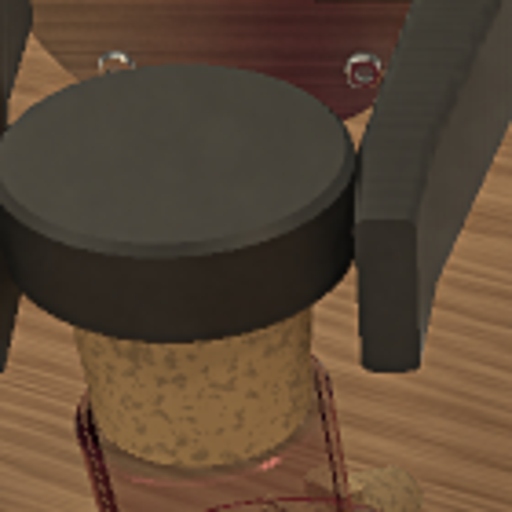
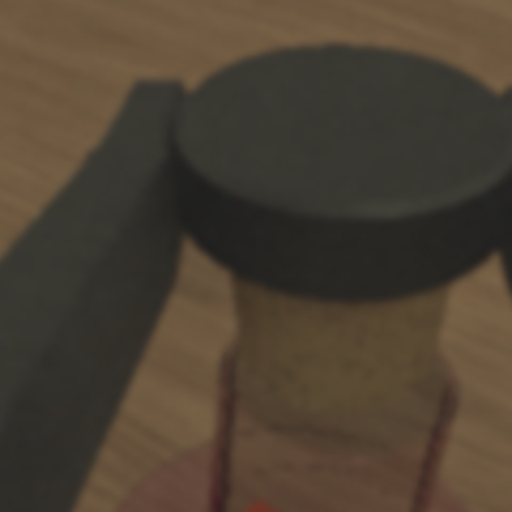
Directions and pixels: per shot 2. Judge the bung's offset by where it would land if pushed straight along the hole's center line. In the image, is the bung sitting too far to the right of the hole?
No
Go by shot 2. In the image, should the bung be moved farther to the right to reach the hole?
Yes
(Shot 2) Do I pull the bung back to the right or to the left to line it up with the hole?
right
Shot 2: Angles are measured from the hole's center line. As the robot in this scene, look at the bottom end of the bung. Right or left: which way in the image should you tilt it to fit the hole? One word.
left
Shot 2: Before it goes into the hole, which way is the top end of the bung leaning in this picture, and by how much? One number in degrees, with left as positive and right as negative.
5°
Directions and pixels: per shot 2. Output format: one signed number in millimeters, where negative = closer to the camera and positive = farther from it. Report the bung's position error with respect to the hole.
2.9
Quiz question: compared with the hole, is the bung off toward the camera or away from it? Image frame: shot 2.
Away from it
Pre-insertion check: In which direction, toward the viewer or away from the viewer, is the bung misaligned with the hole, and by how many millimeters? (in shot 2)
Away from the viewer, 2.9 mm
